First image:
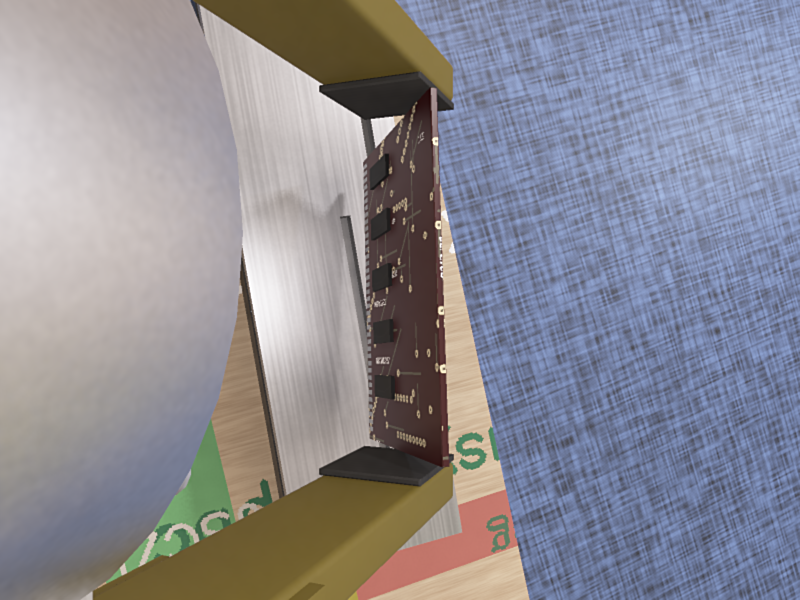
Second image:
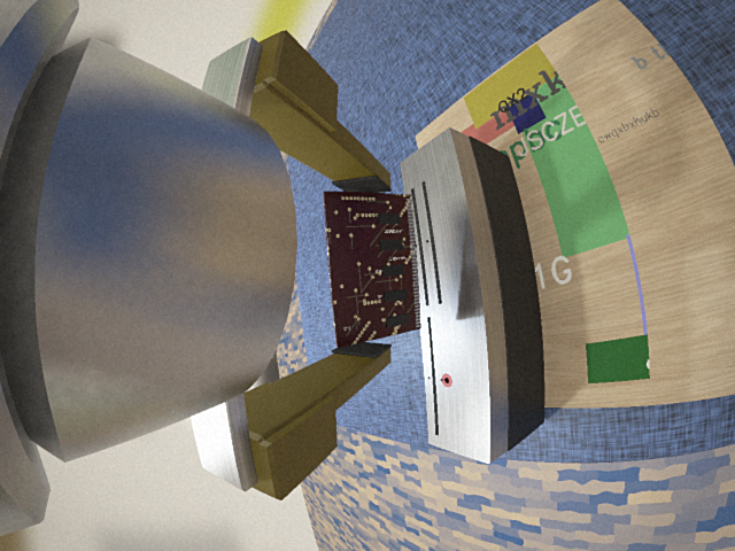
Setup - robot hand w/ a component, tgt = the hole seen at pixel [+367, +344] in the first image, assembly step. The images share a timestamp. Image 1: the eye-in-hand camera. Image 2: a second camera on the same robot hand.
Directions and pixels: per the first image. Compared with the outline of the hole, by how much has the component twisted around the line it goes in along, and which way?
Clockwise, 10°.

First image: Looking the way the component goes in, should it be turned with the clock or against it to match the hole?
Against it

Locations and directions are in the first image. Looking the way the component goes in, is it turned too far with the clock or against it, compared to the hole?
With it

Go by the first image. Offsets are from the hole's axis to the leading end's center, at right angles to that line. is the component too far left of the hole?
yes

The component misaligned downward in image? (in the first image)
No

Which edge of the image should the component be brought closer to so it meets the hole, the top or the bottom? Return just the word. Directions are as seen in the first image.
bottom

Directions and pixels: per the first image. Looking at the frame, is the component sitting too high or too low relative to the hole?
Too high

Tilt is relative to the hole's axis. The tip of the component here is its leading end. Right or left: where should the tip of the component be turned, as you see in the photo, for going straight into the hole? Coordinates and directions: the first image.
right

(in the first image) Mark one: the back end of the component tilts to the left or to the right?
right

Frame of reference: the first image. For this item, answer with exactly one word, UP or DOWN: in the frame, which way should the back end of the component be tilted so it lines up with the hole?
DOWN
